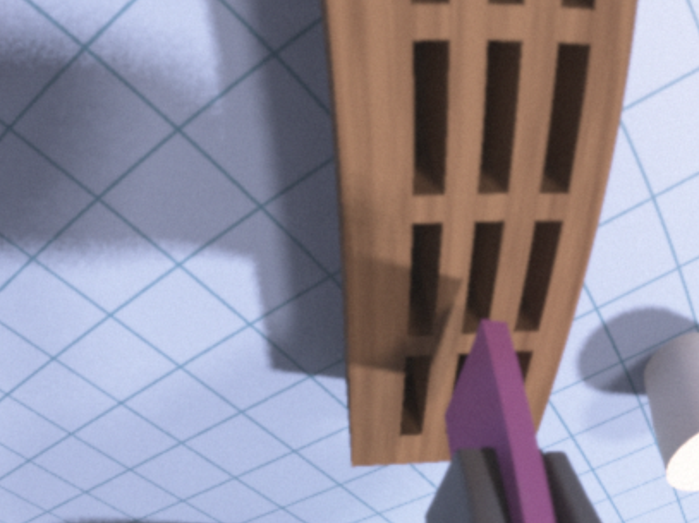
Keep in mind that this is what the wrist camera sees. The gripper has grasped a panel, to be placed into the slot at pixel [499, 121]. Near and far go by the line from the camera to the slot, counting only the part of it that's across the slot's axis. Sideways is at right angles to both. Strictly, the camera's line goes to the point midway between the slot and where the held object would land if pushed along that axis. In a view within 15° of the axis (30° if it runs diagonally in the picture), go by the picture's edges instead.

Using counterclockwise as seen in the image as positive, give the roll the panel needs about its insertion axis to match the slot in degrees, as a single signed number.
10

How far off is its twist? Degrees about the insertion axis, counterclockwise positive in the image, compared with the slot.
-10

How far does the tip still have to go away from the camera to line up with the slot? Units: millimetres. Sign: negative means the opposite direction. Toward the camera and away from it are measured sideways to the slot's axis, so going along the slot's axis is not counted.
-36

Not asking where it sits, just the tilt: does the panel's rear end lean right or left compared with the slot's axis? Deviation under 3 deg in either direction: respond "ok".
ok

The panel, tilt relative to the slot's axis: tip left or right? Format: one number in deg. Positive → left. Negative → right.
-1

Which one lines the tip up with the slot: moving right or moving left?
Right

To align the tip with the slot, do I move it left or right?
Right

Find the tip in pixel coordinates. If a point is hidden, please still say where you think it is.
[473, 370]

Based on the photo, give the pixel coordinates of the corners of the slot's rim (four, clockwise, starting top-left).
[486, 39], [522, 40], [508, 194], [477, 194]

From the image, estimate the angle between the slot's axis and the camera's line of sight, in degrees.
31 deg

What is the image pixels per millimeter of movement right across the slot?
7.3

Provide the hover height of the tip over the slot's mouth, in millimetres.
8 mm

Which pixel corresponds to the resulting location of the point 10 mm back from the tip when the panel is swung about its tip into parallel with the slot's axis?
[485, 420]

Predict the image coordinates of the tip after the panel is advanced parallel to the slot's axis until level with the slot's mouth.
[465, 336]
